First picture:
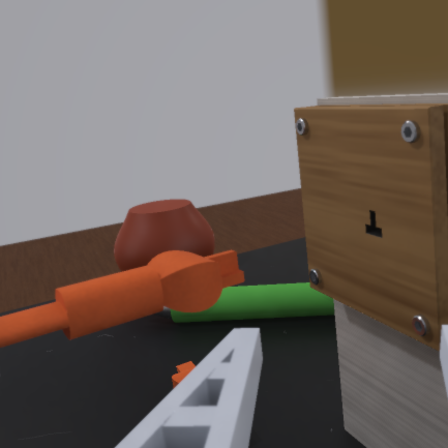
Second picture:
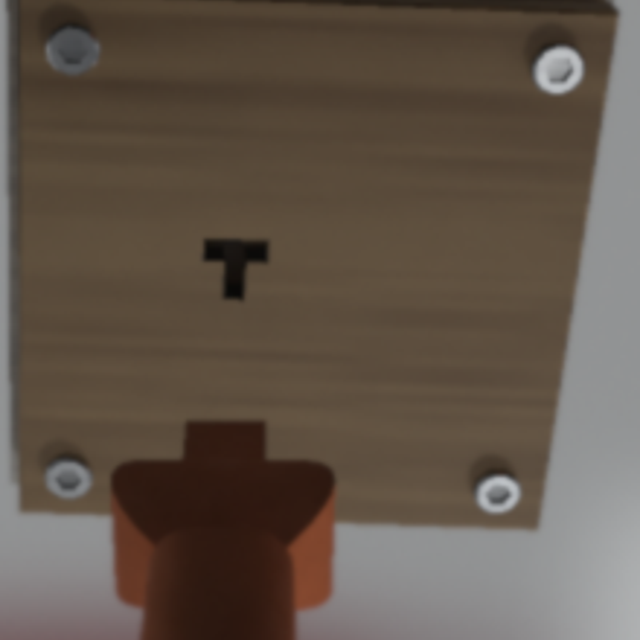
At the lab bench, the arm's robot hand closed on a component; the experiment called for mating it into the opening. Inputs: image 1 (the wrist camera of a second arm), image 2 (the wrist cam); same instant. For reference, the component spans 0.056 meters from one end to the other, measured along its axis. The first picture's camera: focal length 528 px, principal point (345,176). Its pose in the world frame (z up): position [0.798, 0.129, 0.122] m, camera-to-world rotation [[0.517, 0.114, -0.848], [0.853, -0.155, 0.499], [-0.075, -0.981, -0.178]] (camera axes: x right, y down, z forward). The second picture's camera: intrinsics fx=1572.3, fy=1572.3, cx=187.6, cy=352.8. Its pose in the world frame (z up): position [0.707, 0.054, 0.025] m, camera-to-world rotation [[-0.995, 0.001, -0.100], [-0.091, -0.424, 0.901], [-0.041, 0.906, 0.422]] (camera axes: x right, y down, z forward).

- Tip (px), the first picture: (236,264)
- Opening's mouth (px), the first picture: (373,223)
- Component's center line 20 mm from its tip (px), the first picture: (142,291)
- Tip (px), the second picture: (226,453)
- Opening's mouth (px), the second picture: (235,269)
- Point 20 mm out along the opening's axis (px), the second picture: (241,352)
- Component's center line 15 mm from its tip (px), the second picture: (222,557)
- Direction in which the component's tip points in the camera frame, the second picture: [0.04, -0.43, 0.90]
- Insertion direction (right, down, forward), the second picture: [0.00, -0.42, 0.91]
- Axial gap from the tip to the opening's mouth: 40 mm
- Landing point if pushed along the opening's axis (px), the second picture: (216,268)
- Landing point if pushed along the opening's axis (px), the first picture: (377,224)
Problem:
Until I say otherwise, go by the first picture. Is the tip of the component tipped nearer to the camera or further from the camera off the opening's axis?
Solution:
Further
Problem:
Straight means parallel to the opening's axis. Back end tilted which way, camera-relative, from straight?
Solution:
Toward the camera.
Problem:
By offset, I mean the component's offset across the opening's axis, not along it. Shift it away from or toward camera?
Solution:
Away
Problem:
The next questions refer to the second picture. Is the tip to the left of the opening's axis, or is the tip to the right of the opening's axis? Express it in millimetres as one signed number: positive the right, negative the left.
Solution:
-2
